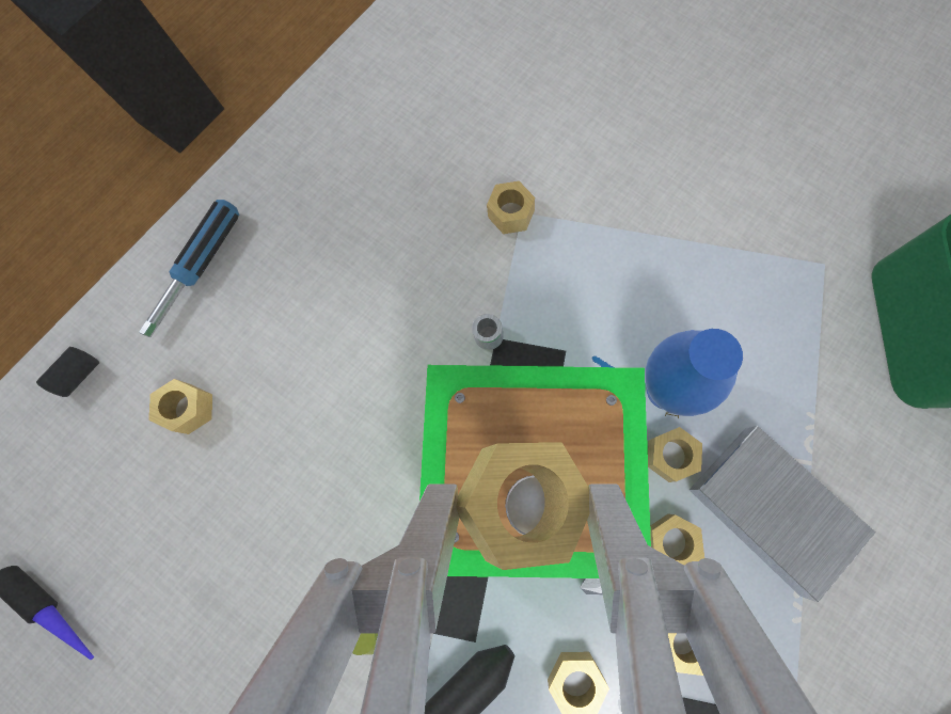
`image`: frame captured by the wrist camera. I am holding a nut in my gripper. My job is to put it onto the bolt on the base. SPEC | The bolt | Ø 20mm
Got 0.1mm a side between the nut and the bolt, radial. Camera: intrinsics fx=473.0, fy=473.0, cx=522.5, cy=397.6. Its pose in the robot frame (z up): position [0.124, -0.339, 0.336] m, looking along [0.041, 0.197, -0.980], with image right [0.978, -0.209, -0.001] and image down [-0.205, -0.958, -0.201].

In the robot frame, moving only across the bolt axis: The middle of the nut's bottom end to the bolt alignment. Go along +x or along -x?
+x
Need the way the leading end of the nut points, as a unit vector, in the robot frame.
[-0.33, 0.08, -0.94]
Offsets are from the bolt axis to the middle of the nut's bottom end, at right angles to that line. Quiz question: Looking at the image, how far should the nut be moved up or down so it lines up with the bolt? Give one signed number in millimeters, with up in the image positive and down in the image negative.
-1.4 mm
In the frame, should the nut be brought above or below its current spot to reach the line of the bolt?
Below
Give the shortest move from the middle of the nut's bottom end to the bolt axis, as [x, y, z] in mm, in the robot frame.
[6.4, -2.8, 0.0]
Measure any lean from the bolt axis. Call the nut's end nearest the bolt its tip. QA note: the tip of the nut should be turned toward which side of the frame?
Right
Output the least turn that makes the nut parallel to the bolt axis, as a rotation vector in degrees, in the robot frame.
[-5, -19, 0]
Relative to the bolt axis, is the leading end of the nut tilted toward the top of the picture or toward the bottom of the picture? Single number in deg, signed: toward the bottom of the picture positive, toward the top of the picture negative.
0
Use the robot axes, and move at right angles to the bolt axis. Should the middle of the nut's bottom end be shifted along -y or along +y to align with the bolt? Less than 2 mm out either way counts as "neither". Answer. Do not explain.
-y
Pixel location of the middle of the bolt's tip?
x=535, y=505
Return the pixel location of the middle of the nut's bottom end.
x=513, y=501
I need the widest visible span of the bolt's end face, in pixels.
58
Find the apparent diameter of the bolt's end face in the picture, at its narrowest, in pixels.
56
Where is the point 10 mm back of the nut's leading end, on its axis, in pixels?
x=524, y=502
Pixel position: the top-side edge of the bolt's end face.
x=535, y=477
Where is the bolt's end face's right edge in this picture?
x=564, y=505
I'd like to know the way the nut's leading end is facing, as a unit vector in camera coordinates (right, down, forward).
[-0.34, 0.18, 0.92]
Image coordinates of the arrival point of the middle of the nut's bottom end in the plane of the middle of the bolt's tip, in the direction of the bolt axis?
x=514, y=501
